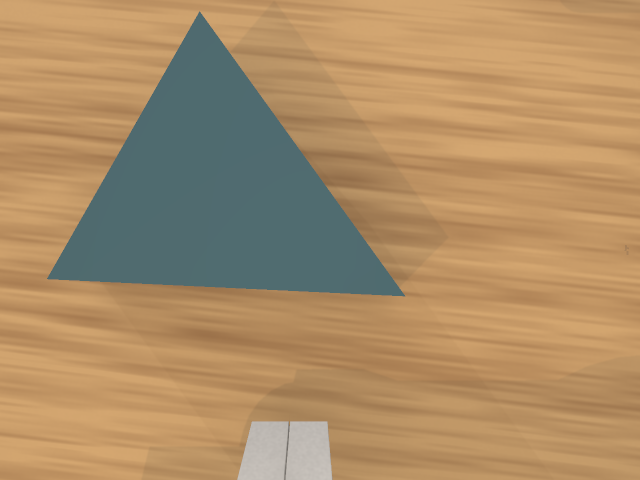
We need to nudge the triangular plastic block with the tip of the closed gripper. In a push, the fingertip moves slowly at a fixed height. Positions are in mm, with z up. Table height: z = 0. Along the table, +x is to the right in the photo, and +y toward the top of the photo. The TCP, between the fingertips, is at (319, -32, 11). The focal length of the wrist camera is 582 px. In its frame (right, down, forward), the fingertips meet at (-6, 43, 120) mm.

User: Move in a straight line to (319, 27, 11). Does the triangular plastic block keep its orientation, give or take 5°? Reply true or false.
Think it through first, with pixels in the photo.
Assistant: The push goes from (291, 450) to (294, 166).
In the photo, it goes mostly up.
The center of mass is at (228, 202).
The push's line passes right of the center of mass.
Pushing up, right of the center of mass, turns it counterclockwise.
Answer: false
